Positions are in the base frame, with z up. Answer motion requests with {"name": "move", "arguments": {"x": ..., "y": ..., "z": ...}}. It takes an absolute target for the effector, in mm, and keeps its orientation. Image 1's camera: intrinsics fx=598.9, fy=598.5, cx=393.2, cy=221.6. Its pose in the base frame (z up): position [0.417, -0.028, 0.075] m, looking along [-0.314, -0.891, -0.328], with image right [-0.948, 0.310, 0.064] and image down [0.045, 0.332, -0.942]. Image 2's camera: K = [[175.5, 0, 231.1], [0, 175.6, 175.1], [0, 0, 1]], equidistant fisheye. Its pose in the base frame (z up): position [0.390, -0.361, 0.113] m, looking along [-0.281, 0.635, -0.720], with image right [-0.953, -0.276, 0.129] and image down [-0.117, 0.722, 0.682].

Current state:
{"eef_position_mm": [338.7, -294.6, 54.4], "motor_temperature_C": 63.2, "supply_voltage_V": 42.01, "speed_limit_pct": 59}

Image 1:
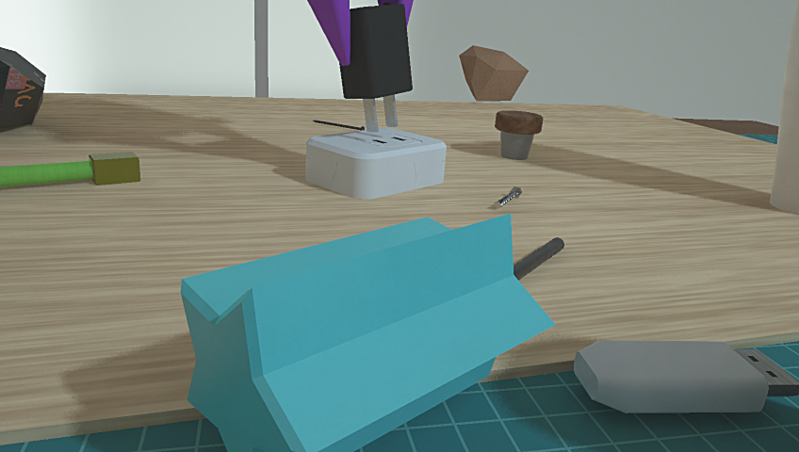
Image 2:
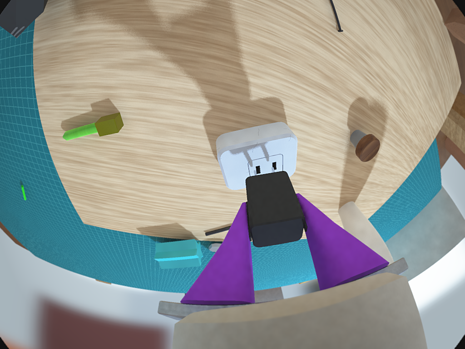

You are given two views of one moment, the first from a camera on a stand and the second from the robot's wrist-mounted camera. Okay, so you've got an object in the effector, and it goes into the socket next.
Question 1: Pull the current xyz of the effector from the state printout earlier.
[338.7, -294.6, 54.4]
